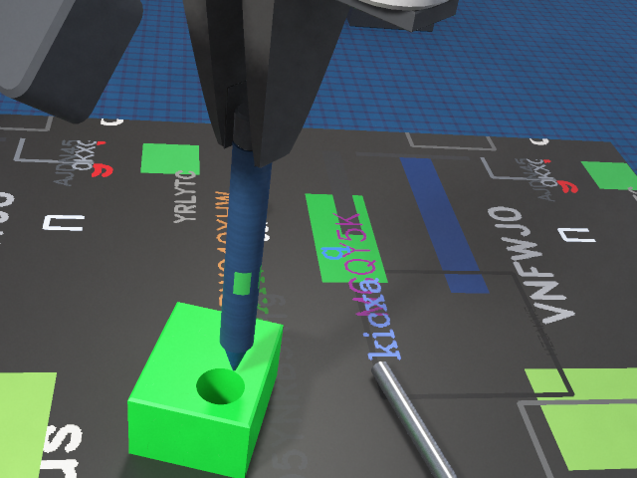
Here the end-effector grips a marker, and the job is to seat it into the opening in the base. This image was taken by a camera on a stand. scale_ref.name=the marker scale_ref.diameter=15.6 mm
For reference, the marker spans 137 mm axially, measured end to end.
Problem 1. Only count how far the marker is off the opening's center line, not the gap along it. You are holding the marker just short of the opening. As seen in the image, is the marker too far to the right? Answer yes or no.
Yes
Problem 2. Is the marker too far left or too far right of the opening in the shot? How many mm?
Right, 5.7 mm
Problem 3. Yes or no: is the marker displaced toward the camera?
No
